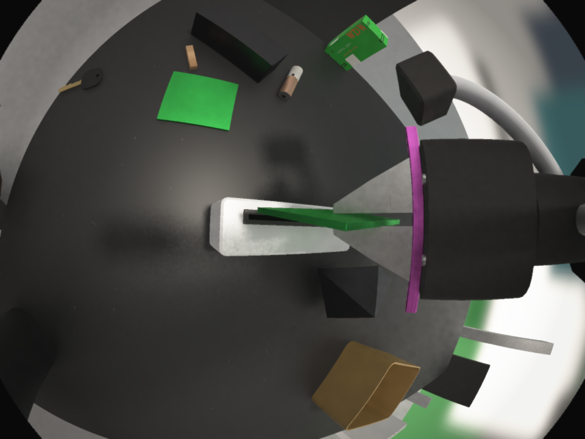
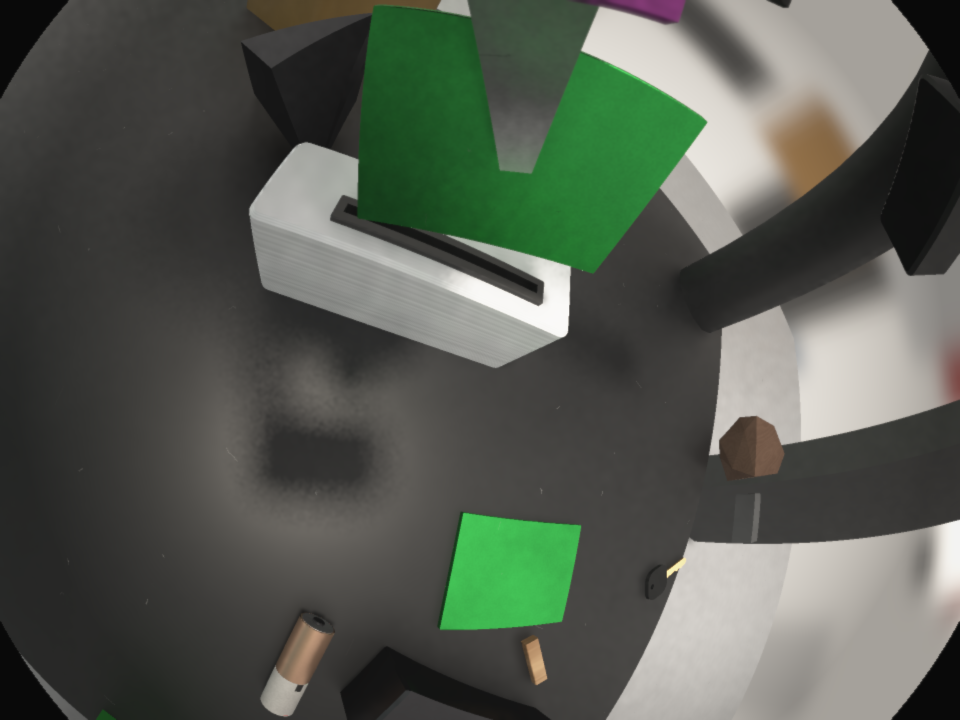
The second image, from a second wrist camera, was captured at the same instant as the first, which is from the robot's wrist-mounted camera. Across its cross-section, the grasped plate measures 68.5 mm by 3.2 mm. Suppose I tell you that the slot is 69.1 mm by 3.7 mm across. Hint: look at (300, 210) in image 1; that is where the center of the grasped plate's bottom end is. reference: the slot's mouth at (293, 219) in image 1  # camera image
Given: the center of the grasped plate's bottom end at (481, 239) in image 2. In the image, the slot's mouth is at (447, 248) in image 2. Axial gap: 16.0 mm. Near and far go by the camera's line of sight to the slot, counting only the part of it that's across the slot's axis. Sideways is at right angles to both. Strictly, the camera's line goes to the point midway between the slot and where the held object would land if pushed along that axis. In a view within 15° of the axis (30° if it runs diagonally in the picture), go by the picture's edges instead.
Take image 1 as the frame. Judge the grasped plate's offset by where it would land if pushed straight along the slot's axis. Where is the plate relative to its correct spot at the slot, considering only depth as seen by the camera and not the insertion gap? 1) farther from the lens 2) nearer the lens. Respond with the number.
2

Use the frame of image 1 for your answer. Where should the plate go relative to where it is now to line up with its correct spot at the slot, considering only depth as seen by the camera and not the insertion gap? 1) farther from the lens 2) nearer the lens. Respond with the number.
1

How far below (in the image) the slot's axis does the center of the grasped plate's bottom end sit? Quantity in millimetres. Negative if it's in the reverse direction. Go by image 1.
-6

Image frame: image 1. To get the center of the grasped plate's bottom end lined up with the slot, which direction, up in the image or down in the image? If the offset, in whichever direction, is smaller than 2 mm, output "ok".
down

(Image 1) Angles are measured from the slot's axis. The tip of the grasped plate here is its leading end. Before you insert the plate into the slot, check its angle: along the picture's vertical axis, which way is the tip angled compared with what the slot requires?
Up

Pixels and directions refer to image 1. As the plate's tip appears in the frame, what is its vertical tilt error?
Tip tilted up

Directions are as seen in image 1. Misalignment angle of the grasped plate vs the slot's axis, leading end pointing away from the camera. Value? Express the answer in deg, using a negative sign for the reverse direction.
-13.4

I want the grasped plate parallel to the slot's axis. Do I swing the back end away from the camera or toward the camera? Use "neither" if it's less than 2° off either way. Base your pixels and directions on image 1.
toward

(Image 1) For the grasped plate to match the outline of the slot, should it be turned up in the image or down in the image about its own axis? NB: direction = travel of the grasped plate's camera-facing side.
up

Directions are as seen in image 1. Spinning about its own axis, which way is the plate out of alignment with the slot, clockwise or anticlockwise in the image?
It's out anticlockwise.
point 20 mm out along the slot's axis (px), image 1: (309, 219)
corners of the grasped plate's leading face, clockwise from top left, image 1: (257, 207), (331, 209), (330, 213), (256, 212)
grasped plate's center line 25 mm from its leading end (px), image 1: (332, 215)
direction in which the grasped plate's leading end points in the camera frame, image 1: [-0.69, -0.14, 0.71]
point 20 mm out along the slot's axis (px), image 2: (476, 210)
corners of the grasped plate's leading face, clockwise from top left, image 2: (360, 211), (591, 266), (592, 274), (357, 219)
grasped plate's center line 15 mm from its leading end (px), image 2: (497, 197)
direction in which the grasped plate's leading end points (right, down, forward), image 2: [-0.26, 0.44, 0.86]
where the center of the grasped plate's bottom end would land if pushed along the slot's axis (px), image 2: (457, 266)
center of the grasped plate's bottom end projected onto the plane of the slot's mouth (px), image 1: (288, 211)

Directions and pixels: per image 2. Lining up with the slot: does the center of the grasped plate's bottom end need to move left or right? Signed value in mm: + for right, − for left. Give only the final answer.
-6

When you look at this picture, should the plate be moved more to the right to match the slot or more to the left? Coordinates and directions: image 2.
left
